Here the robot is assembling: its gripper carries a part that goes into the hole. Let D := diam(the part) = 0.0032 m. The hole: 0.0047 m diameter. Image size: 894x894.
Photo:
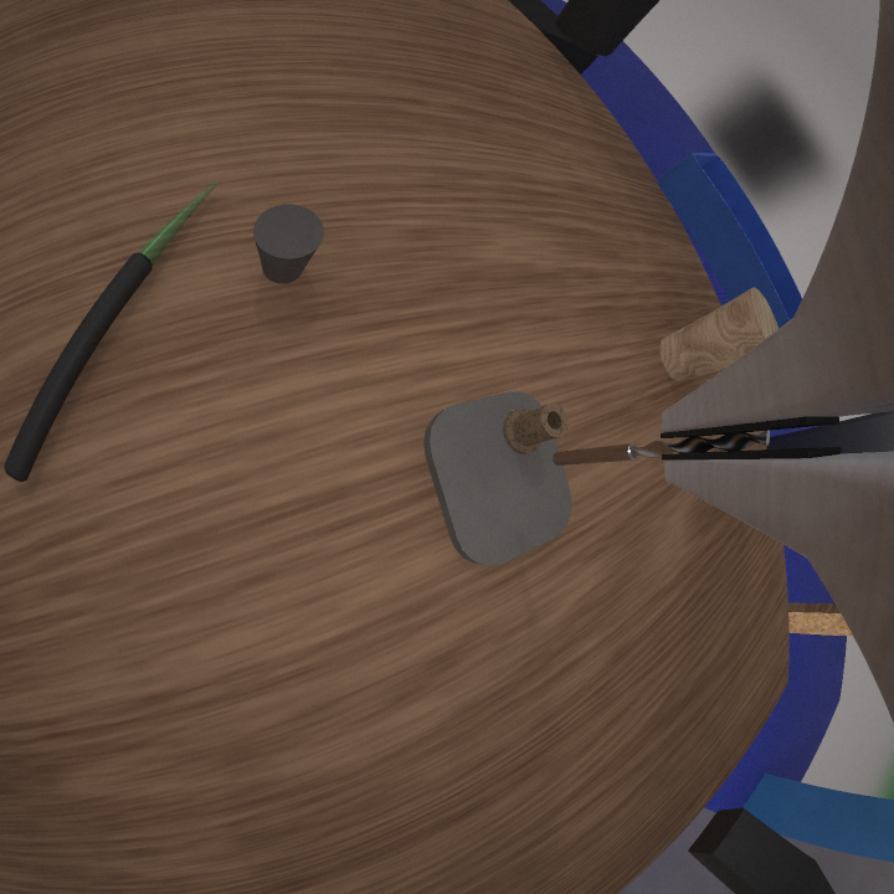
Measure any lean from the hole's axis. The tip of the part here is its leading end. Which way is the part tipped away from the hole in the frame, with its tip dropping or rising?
rising

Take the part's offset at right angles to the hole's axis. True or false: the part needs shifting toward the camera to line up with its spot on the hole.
False

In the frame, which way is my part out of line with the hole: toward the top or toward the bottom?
bottom

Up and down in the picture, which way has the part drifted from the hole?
Down
